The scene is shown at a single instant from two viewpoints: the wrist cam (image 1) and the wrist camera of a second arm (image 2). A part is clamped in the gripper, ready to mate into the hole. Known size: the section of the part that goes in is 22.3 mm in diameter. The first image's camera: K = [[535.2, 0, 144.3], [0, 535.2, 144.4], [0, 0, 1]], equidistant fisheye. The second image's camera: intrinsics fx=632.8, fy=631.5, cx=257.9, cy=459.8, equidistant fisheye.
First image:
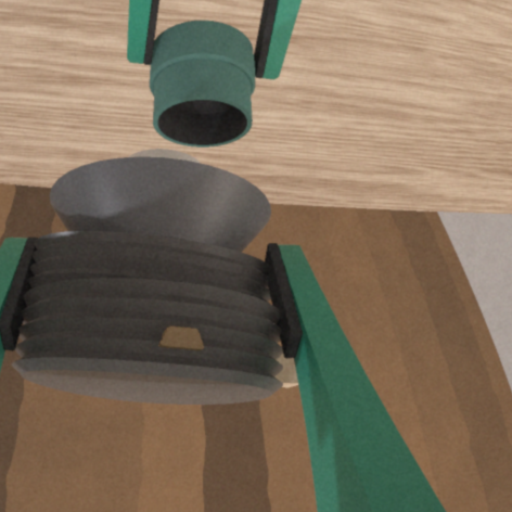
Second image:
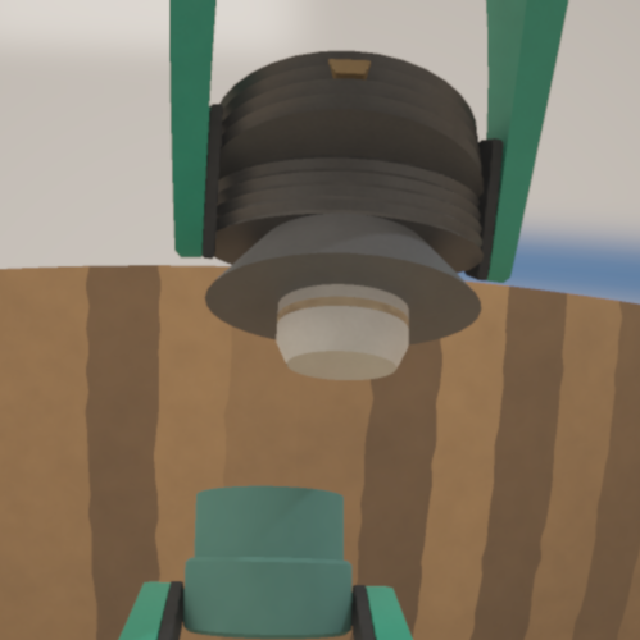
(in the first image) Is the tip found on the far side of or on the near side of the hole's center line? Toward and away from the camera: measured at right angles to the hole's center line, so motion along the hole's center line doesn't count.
Near side

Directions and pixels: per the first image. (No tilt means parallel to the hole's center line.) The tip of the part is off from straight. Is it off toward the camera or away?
away

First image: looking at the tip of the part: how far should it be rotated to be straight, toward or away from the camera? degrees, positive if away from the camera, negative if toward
-5°

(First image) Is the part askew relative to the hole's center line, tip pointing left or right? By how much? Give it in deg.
1° right

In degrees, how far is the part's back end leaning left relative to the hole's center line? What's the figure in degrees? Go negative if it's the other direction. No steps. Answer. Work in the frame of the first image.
+1
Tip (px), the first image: (163, 171)
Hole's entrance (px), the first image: (202, 124)
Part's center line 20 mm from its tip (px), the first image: (156, 255)
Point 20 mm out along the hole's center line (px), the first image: (202, 194)
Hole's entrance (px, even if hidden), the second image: (270, 497)
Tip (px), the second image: (341, 366)
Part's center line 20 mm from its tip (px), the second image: (344, 258)
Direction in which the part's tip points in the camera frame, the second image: [-0.06, 0.99, -0.11]
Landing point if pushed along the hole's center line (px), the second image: (342, 488)
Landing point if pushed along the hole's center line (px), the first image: (166, 93)
